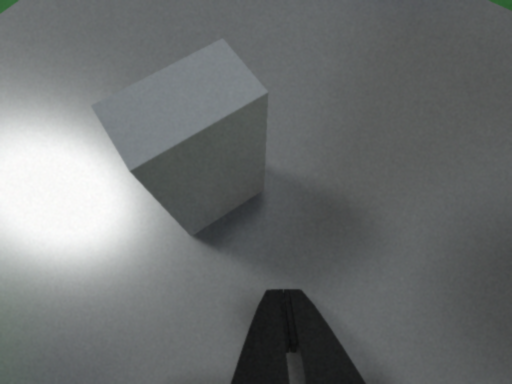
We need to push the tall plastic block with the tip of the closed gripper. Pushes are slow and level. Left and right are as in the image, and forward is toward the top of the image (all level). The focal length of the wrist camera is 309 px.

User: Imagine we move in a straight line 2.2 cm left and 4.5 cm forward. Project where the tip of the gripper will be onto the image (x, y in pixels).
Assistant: (233, 188)

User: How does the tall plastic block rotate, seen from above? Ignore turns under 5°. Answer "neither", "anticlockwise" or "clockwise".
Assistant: anticlockwise

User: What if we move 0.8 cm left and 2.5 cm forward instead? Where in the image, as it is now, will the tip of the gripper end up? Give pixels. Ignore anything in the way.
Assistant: (262, 233)

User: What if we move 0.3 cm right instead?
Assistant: (290, 292)
